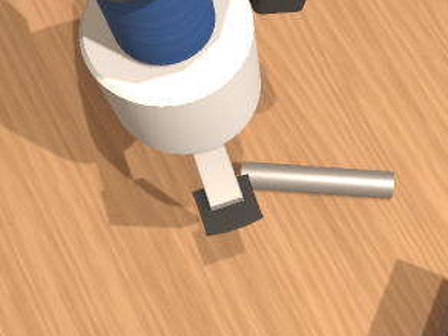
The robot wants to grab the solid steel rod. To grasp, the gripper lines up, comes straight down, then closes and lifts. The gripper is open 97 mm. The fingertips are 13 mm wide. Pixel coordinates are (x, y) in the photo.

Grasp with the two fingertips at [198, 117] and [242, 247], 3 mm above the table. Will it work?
No
